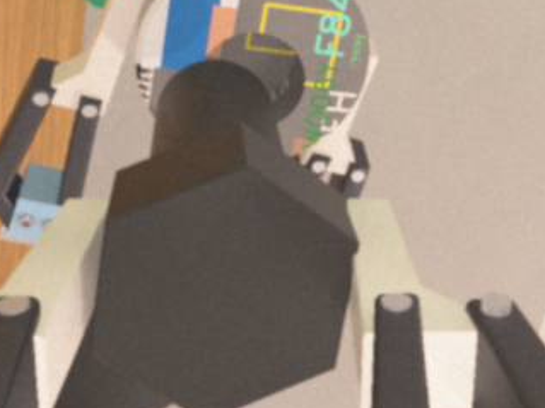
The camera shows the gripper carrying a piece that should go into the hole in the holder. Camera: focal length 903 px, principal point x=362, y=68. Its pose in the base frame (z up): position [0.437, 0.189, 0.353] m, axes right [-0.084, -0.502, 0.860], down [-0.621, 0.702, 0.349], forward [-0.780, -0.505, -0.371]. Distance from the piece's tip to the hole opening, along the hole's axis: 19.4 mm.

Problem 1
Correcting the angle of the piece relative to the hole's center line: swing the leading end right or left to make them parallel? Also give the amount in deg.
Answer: 0°

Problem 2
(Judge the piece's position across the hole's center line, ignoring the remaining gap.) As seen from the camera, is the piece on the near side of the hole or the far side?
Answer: near

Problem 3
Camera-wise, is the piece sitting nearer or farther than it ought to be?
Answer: nearer

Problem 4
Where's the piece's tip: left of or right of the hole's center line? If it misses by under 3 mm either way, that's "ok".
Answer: left

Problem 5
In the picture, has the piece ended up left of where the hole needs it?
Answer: Yes

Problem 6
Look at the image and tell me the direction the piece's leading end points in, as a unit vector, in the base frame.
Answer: [-0.56, -0.58, -0.59]

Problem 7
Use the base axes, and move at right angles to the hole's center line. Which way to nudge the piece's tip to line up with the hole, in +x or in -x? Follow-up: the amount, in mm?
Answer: 2 mm -x

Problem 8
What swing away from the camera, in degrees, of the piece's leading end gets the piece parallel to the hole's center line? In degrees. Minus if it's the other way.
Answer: -8

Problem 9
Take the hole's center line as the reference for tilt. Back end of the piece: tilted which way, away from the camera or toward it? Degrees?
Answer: Toward the camera, 8°
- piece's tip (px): x=214, y=115
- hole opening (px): x=252, y=82
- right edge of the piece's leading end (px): x=271, y=106
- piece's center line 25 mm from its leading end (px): x=216, y=147
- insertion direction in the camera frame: [-0.19, -0.40, 0.89]
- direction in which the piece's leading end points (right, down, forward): [-0.17, -0.27, 0.95]
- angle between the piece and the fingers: 6°
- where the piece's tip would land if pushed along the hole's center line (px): x=211, y=85
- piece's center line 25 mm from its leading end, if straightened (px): x=219, y=160
